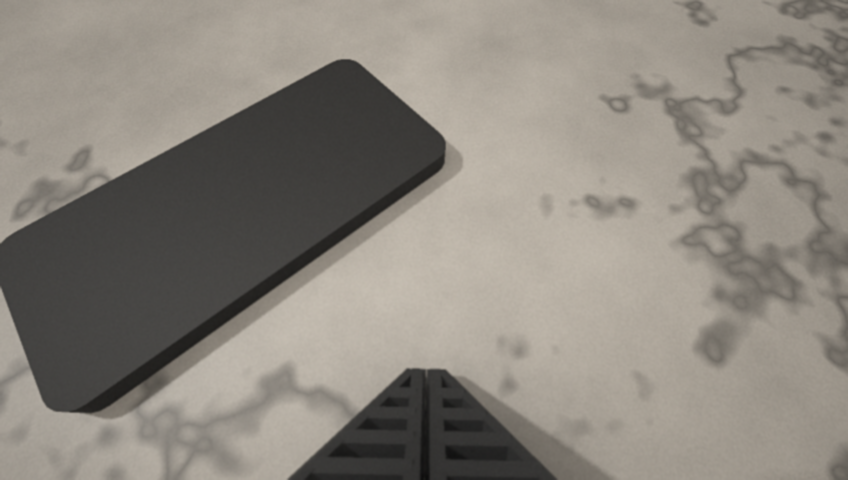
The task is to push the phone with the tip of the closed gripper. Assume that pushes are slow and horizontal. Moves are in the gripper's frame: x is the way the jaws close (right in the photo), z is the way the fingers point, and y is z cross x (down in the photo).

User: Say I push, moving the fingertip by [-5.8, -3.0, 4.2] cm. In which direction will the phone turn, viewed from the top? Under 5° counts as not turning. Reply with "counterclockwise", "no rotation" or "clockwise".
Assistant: no rotation

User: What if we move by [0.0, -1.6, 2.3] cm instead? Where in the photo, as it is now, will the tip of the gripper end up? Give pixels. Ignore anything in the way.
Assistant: [427, 279]
